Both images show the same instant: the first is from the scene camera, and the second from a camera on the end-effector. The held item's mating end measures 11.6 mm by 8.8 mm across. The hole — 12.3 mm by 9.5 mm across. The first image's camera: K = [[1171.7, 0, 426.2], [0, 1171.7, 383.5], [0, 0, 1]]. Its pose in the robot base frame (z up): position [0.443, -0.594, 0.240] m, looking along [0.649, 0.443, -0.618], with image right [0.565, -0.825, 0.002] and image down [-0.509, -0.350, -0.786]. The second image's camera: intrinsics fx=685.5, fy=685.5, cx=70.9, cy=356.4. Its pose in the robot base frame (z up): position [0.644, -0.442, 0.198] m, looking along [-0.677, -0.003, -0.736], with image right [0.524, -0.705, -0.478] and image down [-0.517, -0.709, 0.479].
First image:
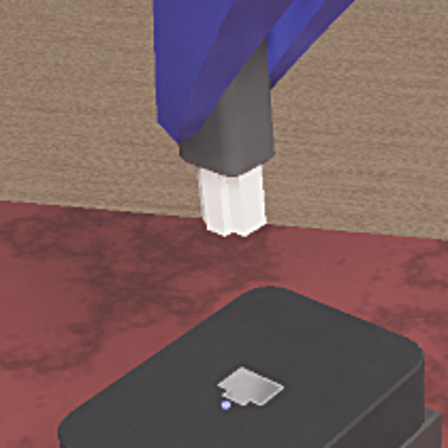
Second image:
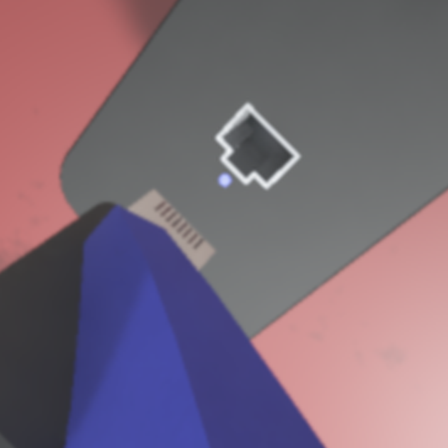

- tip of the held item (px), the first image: [234, 222]
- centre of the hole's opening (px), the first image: [251, 386]
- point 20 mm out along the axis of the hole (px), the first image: [242, 315]
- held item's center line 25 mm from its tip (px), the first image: [223, 110]
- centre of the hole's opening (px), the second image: [257, 146]
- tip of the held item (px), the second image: [169, 235]
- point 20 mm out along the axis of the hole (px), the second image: [222, 178]
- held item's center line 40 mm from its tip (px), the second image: [13, 381]
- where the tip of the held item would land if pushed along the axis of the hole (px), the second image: [259, 151]
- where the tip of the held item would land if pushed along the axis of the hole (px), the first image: [253, 388]

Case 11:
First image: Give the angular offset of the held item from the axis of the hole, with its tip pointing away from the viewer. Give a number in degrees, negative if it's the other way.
-1

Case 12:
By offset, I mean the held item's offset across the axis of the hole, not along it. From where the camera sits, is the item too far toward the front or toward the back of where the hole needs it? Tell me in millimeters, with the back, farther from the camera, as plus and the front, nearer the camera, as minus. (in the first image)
-0.8 mm

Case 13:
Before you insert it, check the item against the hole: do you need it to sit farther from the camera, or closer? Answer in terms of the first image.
Farther

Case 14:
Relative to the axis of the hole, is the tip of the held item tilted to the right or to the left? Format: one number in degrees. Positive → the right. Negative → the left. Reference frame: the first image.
-1
